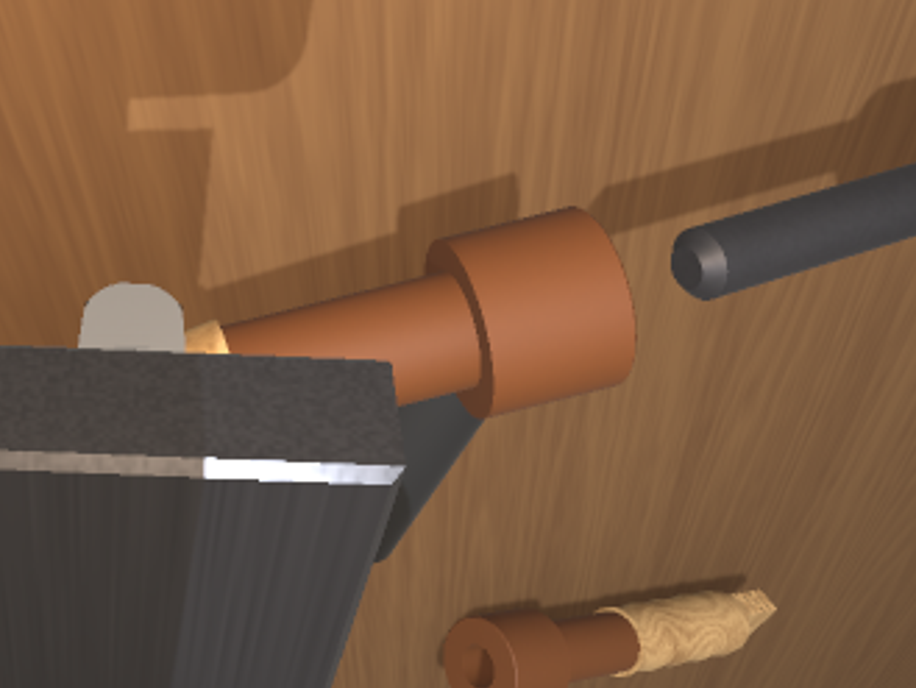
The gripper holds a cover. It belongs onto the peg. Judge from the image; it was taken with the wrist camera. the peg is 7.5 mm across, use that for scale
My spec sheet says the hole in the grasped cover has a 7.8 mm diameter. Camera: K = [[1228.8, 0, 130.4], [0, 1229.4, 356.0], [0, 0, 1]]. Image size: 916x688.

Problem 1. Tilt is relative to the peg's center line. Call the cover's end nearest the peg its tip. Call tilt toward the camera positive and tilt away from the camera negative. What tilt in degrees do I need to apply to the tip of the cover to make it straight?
-13.4°
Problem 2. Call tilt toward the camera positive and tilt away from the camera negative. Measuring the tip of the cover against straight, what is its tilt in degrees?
+13.4°
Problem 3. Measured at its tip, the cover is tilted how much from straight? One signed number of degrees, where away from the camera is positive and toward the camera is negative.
-13.4°
